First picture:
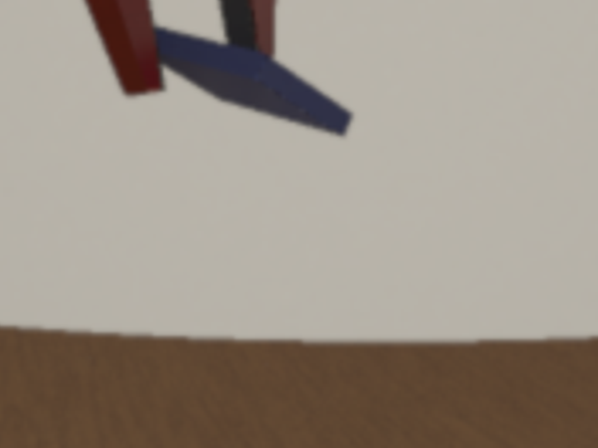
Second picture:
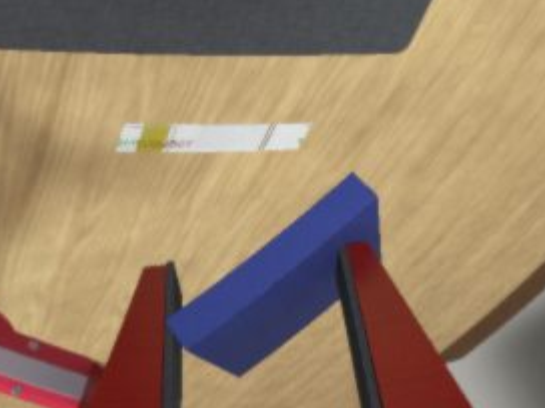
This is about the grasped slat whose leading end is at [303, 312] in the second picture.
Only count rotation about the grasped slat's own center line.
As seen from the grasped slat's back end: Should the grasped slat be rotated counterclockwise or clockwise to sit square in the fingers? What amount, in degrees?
clockwise, 32 deg
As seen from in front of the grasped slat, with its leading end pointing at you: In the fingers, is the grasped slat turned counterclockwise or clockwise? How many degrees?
clockwise, 32 deg
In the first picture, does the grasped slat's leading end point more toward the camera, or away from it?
toward
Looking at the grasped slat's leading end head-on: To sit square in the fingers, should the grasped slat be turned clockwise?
no
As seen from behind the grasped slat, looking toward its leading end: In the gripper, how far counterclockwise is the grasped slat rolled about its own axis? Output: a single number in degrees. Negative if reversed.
+32
